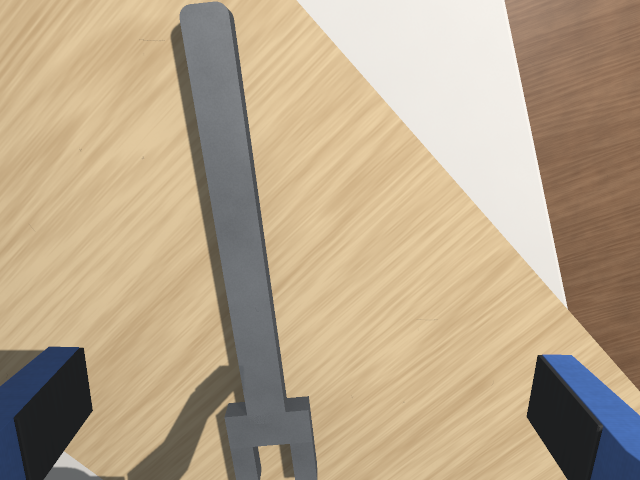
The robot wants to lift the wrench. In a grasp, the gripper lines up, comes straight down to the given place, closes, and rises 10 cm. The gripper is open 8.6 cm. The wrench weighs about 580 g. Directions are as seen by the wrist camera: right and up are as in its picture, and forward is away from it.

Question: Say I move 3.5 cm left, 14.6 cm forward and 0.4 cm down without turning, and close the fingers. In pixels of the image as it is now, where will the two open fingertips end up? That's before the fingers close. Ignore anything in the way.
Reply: (162, 301) and (332, 303)

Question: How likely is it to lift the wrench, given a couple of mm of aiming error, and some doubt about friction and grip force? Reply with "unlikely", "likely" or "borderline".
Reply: borderline

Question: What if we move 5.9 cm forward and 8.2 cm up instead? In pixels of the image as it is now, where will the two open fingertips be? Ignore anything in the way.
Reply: (180, 68) and (447, 75)

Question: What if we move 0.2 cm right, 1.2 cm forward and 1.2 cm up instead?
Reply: (125, 309) and (514, 315)

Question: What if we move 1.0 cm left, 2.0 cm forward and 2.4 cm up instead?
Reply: (90, 253) and (453, 260)

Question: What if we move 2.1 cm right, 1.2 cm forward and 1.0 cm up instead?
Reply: (213, 315) and (602, 322)

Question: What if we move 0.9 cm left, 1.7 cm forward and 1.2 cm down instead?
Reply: (87, 408) and (460, 413)
